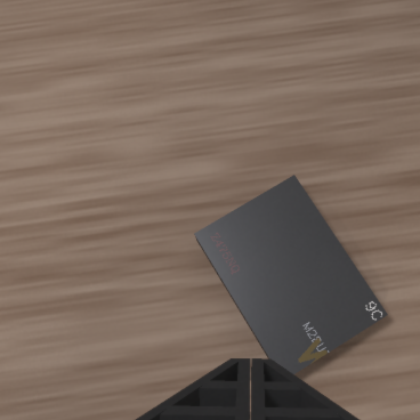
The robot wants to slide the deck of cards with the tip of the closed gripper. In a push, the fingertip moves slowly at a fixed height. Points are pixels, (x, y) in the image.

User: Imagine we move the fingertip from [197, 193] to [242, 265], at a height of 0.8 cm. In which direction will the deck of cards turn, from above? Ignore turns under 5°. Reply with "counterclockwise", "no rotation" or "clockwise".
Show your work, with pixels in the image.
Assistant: In the image, it goes mostly down.
The center of mass is at [288, 276].
The push's line passes left of the center of mass.
Pushing down, left of the center of mass, turns it counterclockwise.
Answer: counterclockwise
